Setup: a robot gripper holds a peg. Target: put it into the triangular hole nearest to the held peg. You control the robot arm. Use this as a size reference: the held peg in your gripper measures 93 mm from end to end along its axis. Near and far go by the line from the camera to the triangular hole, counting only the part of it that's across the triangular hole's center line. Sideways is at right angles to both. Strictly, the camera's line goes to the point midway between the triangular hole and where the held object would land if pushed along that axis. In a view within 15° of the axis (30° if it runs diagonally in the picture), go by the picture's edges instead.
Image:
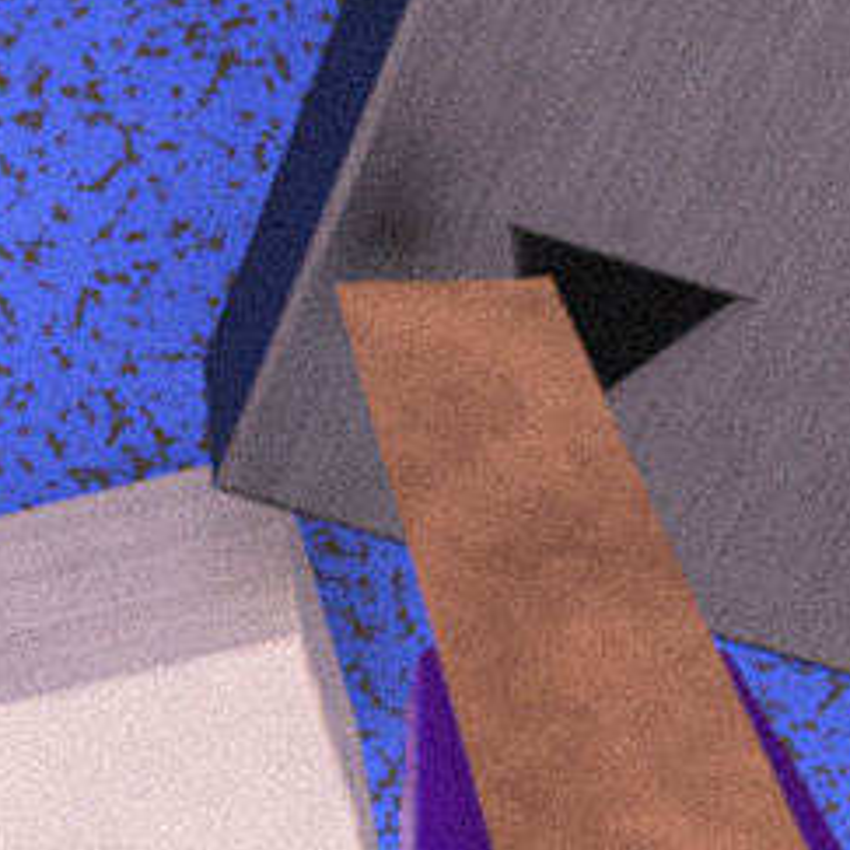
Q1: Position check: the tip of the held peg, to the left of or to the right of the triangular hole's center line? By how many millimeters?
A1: left, 14 mm
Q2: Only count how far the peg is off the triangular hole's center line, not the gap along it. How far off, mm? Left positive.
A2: 14 mm
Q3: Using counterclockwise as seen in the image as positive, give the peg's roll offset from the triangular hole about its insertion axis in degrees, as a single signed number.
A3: 18
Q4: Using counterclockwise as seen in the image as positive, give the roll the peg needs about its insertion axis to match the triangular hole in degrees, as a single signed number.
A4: -18
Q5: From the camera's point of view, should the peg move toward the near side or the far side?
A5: Toward the far side.
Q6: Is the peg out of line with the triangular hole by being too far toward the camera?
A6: Yes
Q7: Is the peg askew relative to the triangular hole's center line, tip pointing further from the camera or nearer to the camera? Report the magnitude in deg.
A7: nearer, 8°
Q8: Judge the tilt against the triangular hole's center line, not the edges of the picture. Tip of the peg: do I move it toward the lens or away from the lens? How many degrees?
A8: Away from the lens, 8°
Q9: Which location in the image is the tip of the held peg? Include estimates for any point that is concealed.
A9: [436, 334]
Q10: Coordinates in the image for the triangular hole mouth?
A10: [602, 329]
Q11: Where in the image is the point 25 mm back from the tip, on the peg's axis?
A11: [494, 500]
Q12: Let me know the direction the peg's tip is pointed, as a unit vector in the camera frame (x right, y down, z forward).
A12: [-0.04, -0.54, 0.84]
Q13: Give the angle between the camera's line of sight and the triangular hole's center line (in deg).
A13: 28°
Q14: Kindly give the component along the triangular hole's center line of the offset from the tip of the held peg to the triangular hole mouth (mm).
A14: 14 mm
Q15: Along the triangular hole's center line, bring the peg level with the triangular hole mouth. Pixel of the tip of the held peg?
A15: [417, 274]
